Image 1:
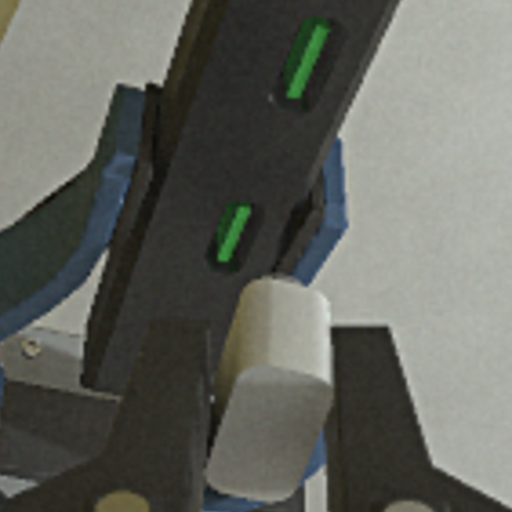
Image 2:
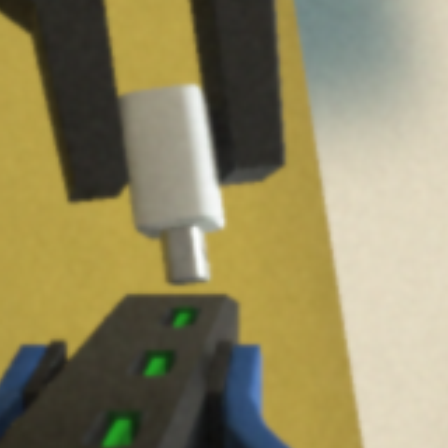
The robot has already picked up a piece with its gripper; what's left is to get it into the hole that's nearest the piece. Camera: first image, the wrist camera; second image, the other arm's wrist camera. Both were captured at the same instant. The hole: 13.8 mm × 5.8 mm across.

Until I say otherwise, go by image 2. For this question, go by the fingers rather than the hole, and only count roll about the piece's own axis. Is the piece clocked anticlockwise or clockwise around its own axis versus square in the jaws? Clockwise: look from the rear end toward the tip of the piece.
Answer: clockwise

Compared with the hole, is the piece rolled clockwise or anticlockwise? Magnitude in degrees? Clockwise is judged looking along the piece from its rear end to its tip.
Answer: anticlockwise, 3 degrees

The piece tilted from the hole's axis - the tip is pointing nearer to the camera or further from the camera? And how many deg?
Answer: nearer, 14 degrees
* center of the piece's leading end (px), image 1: x=270, y=314
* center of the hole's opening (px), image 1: x=233, y=239
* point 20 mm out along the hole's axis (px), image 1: x=238, y=351
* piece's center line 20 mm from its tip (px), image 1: x=267, y=411
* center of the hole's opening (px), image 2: x=153, y=362
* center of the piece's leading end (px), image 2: x=188, y=282
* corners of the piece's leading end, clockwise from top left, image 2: x=164, y=283, x=204, y=277, x=211, y=281, x=174, y=286
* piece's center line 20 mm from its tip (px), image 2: x=168, y=135
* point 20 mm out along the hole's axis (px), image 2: x=150, y=217
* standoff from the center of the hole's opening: 11.4 mm
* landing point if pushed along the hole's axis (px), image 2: x=190, y=364
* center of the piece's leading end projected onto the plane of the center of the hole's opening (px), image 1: x=266, y=254

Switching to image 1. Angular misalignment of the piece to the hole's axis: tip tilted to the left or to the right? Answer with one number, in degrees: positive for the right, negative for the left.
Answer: 4

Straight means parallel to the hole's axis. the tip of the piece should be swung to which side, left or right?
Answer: left
